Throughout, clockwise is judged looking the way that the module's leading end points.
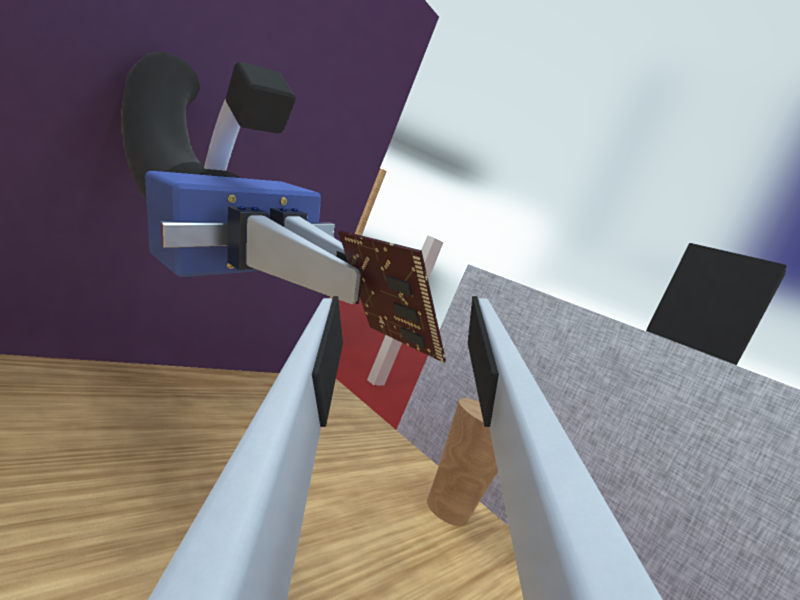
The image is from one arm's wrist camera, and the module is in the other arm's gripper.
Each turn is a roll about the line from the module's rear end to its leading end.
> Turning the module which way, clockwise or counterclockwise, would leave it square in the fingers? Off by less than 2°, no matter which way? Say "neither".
counterclockwise
